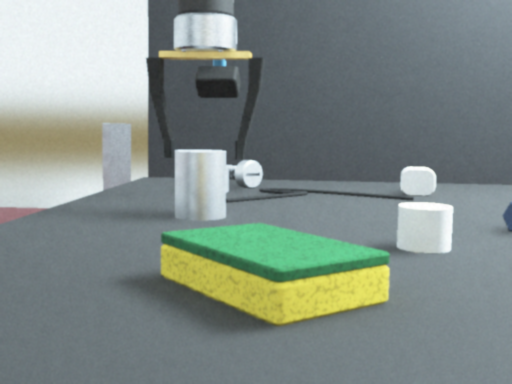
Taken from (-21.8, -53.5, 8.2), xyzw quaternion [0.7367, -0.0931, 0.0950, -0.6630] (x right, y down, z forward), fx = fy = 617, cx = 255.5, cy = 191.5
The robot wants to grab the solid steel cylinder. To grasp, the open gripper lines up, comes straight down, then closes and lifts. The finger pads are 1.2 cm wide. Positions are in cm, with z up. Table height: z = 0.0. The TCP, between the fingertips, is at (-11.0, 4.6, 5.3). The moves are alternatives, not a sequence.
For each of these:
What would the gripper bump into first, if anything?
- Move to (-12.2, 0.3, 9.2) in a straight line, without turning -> Nothing
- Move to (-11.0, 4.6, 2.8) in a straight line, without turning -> Nothing
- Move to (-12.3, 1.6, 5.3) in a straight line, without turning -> Nothing
